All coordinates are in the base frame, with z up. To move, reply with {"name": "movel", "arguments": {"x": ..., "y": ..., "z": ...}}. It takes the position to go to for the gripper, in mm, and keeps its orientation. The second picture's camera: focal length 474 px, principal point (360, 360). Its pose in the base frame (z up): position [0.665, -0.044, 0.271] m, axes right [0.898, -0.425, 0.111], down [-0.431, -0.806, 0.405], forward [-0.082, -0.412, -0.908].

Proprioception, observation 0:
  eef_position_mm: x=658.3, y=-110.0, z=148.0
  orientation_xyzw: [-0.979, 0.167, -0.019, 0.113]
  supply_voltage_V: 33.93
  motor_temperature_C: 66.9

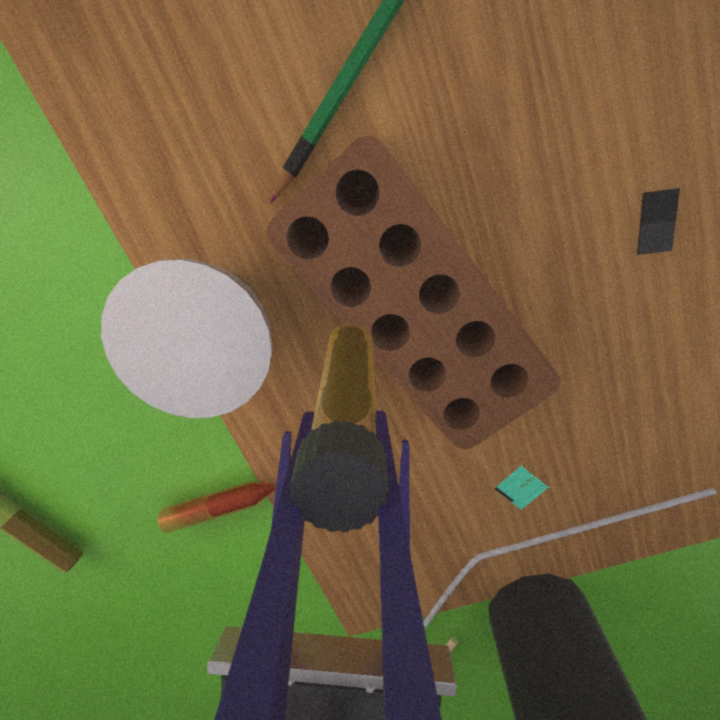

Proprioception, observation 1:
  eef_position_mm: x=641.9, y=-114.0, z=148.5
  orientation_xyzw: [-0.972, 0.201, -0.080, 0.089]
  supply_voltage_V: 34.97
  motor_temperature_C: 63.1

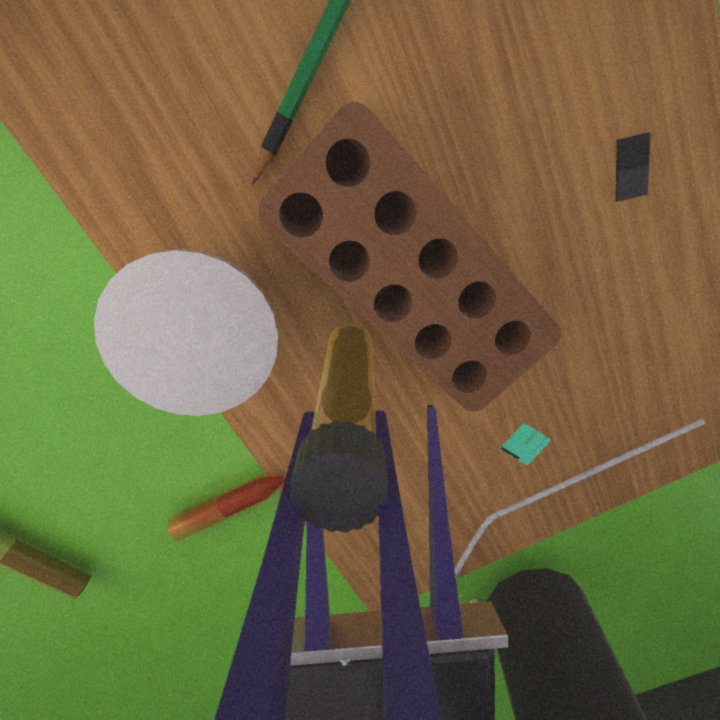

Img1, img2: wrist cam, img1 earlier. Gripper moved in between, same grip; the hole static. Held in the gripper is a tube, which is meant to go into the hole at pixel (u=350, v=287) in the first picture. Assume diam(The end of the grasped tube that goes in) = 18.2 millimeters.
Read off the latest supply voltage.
34.97 V
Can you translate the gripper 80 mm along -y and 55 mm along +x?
{"name": "movel", "arguments": {"x": 696.9, "y": -194.0, "z": 148.5}}
